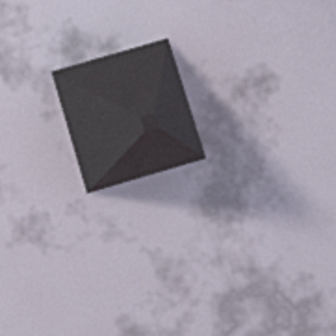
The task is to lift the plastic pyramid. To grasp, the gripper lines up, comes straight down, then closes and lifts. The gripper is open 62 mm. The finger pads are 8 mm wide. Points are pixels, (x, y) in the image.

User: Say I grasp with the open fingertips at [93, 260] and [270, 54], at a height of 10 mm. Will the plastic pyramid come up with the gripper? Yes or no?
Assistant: No
